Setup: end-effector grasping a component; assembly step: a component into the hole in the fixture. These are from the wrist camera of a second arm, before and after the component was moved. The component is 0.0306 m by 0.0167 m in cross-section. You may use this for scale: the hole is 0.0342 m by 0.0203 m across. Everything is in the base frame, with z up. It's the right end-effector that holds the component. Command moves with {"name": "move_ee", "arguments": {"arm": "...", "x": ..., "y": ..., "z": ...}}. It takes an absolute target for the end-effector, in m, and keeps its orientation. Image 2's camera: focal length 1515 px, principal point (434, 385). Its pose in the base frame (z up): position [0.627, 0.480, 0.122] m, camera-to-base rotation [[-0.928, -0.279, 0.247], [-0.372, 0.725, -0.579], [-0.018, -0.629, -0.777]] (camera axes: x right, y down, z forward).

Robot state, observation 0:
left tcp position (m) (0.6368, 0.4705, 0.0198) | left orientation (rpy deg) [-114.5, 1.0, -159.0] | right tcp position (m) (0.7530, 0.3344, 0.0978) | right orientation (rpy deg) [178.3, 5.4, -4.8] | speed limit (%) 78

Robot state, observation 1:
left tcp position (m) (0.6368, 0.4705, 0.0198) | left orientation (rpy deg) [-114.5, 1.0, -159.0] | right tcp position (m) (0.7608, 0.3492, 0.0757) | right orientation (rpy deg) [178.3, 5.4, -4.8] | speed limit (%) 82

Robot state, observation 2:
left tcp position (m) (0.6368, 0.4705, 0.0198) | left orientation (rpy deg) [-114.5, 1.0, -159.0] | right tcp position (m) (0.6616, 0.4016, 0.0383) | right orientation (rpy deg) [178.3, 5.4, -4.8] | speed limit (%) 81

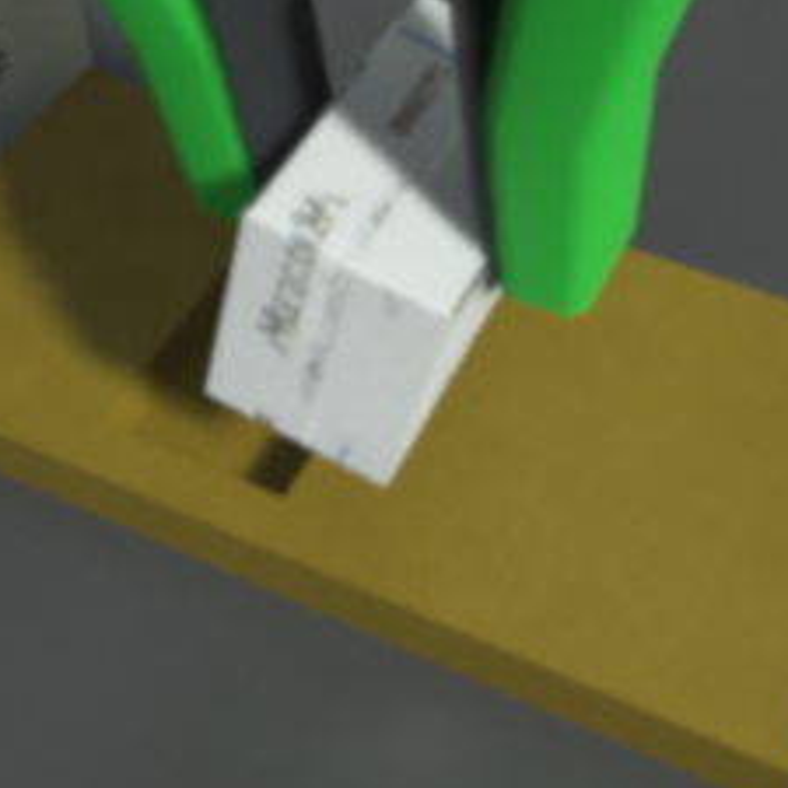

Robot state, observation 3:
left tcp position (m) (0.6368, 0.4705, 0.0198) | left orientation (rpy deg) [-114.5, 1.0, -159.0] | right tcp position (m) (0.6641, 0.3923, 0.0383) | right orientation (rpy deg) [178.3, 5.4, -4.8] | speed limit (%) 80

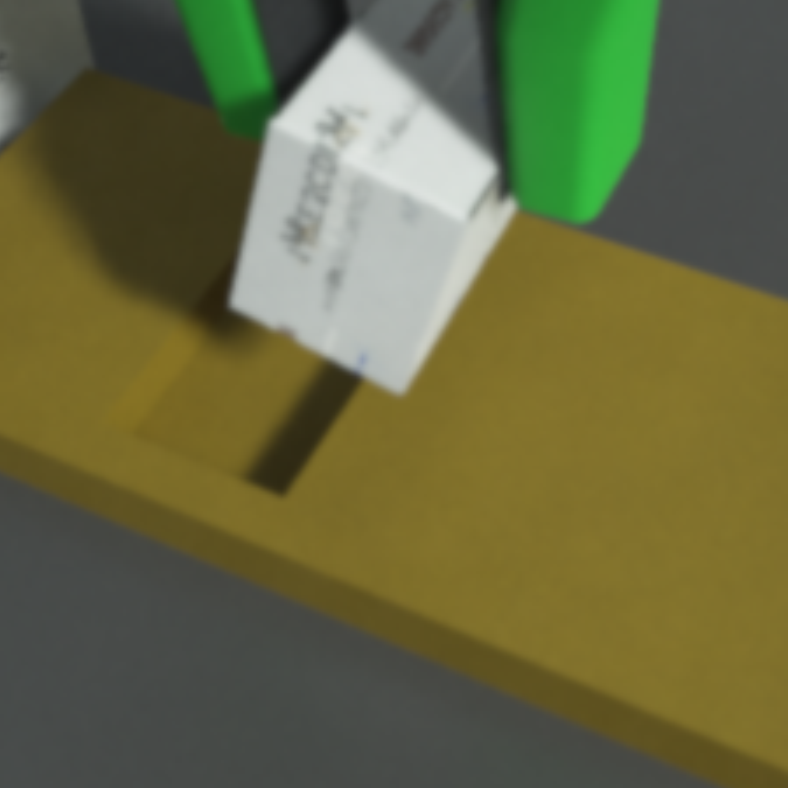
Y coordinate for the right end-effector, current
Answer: 0.3923 m

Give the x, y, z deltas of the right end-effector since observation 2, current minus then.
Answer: (0.0025, -0.0093, 0.0000)

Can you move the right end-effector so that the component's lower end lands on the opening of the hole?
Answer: {"name": "move_ee", "arguments": {"arm": "right", "x": 0.6752, "y": 0.3951, "z": 0.0238}}
